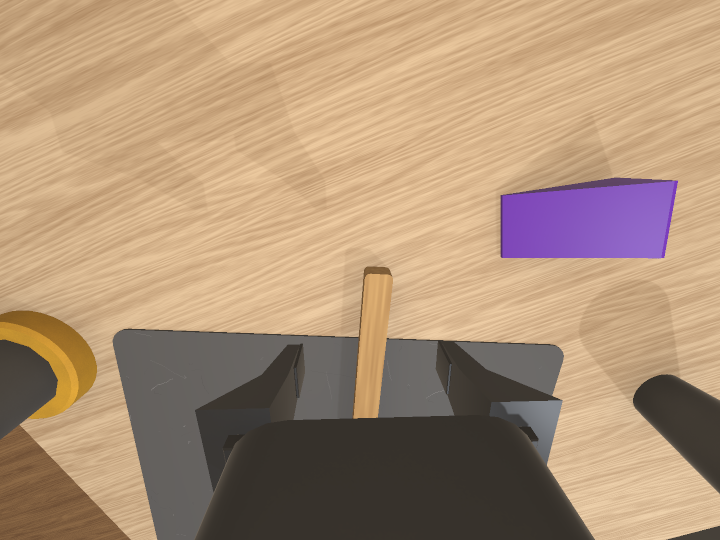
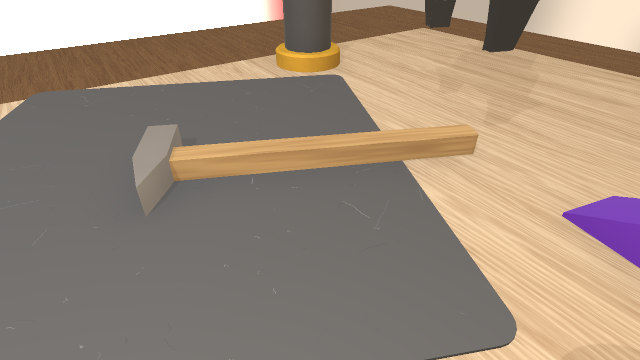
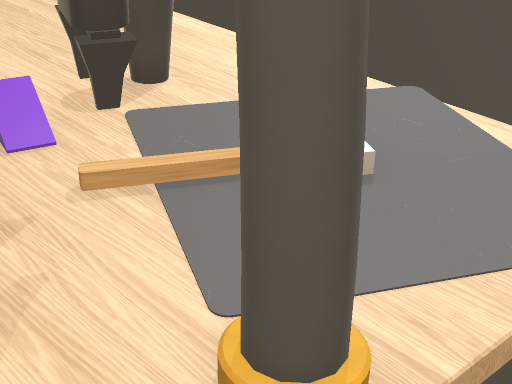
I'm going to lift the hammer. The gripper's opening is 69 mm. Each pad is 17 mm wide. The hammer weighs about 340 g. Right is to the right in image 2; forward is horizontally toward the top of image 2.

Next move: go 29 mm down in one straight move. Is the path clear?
Yes.
